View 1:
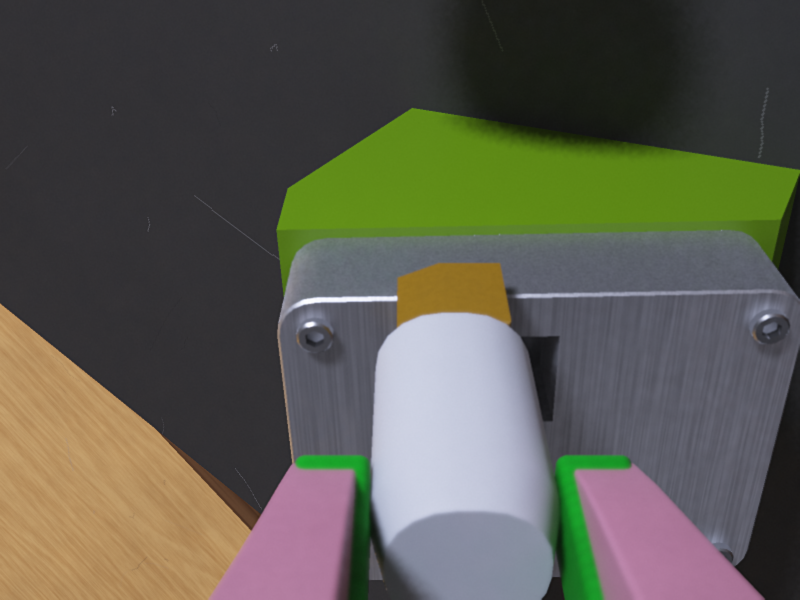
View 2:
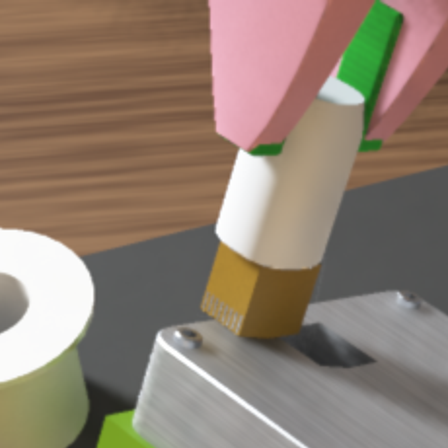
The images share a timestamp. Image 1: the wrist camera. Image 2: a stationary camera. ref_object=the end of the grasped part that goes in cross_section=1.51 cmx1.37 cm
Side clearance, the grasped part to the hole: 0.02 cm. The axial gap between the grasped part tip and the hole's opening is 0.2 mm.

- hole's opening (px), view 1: (507, 380)
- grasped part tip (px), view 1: (447, 309)
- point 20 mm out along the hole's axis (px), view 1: (523, 475)
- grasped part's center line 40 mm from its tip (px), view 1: (464, 523)
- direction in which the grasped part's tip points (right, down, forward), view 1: [0.00, -0.52, 0.85]
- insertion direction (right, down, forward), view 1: [0.00, -0.52, 0.85]
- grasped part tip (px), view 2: (245, 319)
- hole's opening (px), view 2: (324, 346)
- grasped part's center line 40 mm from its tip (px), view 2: (308, 118)
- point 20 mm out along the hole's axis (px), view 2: (357, 250)
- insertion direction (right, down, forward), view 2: [-0.31, 0.84, 0.45]
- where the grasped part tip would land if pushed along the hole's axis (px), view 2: (245, 319)
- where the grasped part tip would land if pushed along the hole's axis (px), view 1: (447, 309)
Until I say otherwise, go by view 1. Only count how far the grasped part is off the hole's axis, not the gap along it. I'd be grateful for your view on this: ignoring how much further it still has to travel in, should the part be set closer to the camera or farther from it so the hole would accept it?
farther
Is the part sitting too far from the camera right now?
No
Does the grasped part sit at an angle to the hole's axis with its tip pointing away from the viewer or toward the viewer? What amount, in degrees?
0 degrees
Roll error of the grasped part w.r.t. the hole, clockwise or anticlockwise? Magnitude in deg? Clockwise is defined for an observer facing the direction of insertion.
clockwise, 1 degree
